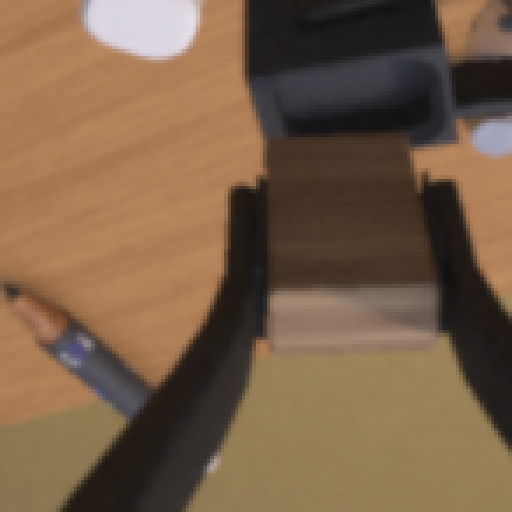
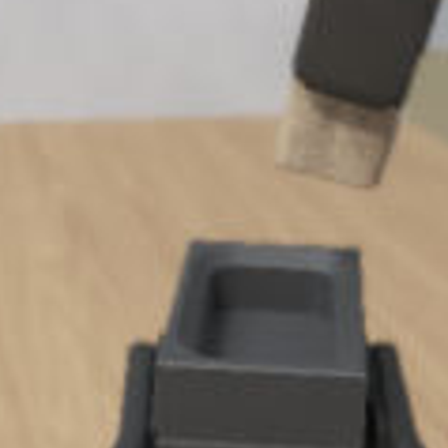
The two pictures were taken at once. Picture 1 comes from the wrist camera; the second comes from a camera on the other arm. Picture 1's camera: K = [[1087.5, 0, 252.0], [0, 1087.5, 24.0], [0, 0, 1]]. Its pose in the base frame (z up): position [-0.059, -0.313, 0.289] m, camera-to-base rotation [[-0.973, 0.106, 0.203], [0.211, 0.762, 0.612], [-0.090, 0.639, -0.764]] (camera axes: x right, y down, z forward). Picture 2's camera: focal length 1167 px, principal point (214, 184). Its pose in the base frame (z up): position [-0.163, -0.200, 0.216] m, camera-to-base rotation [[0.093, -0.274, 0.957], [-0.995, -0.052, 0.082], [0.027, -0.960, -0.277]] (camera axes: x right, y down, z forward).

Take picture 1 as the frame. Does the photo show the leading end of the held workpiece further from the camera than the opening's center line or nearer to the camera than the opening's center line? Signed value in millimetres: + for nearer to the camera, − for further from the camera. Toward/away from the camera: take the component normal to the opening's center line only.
6.9
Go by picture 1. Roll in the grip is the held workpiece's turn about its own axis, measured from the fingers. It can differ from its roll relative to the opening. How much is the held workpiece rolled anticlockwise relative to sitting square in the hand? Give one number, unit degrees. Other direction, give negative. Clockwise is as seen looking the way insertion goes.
0
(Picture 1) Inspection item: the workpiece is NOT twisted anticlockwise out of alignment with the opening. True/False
True
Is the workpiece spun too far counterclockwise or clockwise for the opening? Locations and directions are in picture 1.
Clockwise
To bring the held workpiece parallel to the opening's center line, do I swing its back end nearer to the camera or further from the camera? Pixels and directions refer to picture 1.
Further
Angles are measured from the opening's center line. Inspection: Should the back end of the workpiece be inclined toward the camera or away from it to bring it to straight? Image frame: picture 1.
The back end should be inclined 9° away from the camera.
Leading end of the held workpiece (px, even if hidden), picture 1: (336, 166)
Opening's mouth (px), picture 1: (355, 112)
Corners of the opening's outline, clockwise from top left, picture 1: (269, 90), (426, 63), (437, 133), (288, 157)
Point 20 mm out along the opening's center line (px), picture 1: (367, 210)
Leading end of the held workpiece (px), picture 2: (339, 148)
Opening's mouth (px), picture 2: (268, 298)
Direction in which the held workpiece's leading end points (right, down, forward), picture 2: [-0.16, 0.90, 0.40]
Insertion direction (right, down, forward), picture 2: [-0.01, 0.93, 0.38]
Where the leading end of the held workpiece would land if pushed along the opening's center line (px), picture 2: (331, 289)
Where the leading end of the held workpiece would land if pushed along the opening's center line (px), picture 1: (327, 82)
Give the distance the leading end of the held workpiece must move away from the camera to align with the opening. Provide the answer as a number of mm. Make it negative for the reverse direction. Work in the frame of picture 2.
-3.1
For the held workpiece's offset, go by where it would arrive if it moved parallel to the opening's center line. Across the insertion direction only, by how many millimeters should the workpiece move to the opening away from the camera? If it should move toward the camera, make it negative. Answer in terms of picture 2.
-3.1 mm
